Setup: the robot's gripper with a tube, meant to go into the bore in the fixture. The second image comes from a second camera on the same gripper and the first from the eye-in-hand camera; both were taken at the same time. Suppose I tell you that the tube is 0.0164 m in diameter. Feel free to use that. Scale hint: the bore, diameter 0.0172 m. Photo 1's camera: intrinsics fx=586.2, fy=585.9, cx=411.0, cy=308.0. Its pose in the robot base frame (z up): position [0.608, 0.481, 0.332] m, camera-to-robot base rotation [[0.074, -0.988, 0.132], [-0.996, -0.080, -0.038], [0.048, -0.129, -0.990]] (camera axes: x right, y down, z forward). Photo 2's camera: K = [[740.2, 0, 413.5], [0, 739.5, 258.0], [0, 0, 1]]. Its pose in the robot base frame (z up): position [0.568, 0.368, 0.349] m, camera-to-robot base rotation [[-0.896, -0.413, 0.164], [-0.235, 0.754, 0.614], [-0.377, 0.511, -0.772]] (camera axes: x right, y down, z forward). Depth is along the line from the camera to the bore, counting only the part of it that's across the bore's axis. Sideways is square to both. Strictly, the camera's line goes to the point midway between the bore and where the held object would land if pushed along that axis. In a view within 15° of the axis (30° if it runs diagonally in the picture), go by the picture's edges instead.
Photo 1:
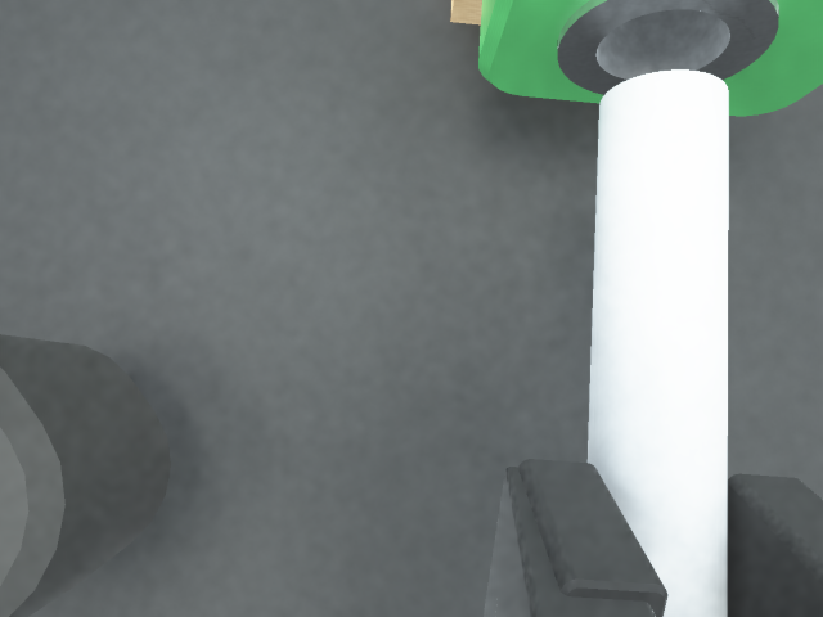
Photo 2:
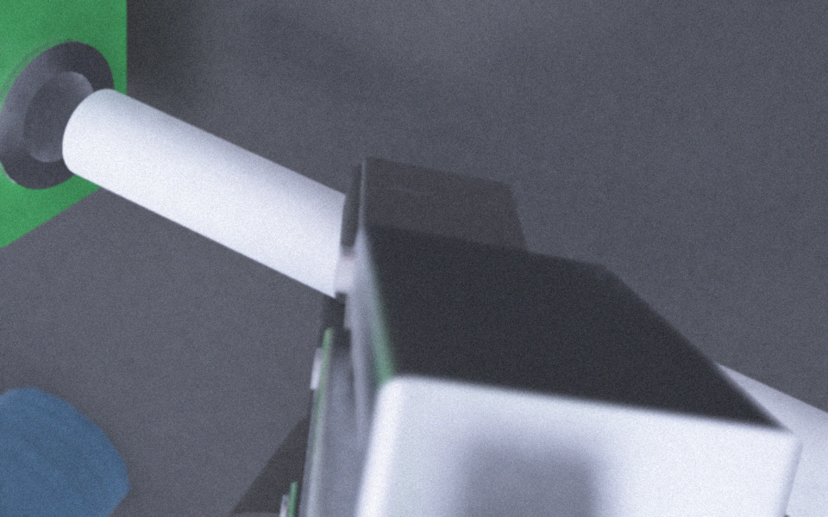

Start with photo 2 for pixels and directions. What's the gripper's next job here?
It's lined up and straight, so slide it straight in.
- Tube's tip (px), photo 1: [661, 101]
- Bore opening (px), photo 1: [660, 48]
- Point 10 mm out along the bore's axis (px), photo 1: [659, 116]
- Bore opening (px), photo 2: [60, 117]
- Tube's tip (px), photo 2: [96, 132]
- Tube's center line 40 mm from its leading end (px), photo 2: [292, 223]
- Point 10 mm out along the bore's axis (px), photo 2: [106, 139]
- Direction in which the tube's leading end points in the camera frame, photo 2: [-0.90, -0.41, 0.16]
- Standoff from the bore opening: 7.8 mm
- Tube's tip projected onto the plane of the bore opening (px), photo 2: [61, 116]
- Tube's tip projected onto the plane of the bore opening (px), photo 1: [662, 49]
